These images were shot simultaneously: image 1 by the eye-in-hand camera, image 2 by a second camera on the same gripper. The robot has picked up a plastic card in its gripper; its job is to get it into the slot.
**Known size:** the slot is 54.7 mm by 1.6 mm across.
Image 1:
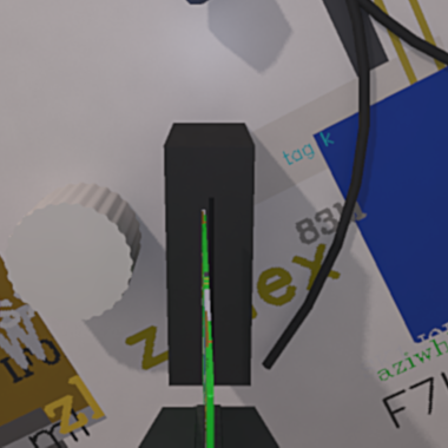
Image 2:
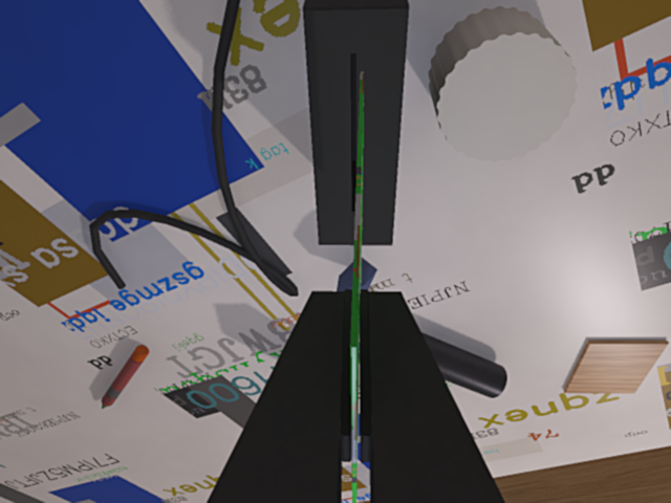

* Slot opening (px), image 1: [211, 279]
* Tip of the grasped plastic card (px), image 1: [203, 296]
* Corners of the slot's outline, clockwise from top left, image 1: [208, 199], [213, 199], [213, 353], [208, 353]
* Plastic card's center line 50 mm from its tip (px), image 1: [206, 402]
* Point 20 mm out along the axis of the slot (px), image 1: [211, 309]
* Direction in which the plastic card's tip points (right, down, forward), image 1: [-0.03, -0.21, 0.98]
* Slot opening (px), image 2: [353, 142]
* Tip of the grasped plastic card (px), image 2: [361, 161]
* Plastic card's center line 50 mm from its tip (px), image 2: [358, 284]
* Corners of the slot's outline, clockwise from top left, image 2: [350, 56], [356, 56], [356, 210], [351, 210]
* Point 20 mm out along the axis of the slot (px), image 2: [353, 177]
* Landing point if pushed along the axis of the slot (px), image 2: [361, 142]
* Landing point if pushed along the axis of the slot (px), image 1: [204, 279]
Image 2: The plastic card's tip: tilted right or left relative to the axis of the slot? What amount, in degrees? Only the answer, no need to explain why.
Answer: Right, 1°
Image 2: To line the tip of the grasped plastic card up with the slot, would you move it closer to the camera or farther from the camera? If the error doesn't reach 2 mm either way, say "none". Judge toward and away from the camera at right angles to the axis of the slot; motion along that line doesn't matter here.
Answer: none
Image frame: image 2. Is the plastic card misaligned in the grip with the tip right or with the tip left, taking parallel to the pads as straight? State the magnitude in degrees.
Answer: Right, 1°
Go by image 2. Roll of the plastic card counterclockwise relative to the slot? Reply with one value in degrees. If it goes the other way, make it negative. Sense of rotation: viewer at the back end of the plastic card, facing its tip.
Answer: 0
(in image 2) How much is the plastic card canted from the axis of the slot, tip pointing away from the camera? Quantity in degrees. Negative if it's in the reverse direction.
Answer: -1
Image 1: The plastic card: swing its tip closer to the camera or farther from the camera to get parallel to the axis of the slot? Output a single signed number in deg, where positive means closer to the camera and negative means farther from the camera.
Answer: 1
